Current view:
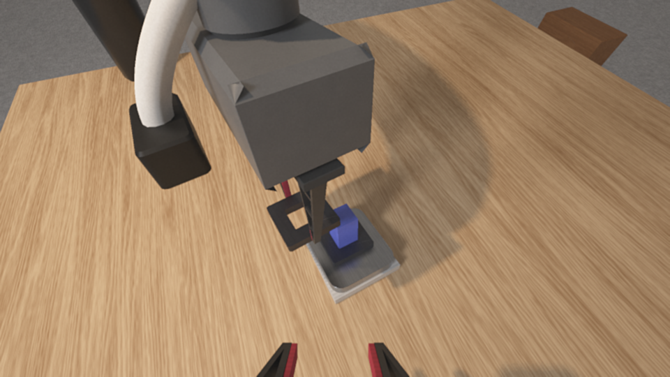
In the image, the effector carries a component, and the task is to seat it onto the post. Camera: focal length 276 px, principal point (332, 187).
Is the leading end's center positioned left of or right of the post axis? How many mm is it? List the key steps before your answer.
Leading end at (303, 218), post at (342, 215)
Gap along the axis ≈ 24.6 mm
Pushed straight on, it lands at (307, 234)
Its miss has a component of 37.1 px left
Scale that way ≈ 1.05 px/mm
Offset = 37.1 / 1.05 = 35.3 mm
Answer: left, 35.3 mm

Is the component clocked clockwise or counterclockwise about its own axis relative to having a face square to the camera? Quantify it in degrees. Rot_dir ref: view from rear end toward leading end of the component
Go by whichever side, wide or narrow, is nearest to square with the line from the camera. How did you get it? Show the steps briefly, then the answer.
Across its leading end, its midline runs from (278, 231) to (327, 206)
Square to the camera, that would run from (276, 226) to (330, 211)
So it's rolled about 15° counterclockwise
Answer: counterclockwise, 15°

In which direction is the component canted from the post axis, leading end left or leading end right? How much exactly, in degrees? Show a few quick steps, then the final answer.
Leading end at (303, 218)
10 mm back along its center line: (301, 211)
If it were straight, that would be at (301, 211)
The difference has a component of 0.1 px left
At about 1.2 px/mm, that's 0.1 / 1.2 = 0.1 mm
Its rear end leans asin(0.1 / 10) = 1° that way, so its leading end points right
Answer: right, 1°

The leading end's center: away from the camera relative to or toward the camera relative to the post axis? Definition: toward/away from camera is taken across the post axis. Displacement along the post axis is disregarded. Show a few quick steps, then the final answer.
Leading end at (303, 218), post at (342, 215)
Gap along the axis ≈ 24.6 mm
Pushed straight on, it lands at (307, 234)
Its miss has a component of 13.1 px toward the camera
Scale that way ≈ 0.87 px/mm
Offset = 13.1 / 0.87 = 15.1 mm
Answer: toward

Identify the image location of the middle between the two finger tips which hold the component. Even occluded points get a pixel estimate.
(301, 217)

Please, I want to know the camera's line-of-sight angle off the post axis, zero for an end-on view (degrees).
36°

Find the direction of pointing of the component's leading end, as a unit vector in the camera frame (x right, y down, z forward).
[0.07, 0.67, 0.74]

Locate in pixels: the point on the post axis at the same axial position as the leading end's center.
(341, 199)
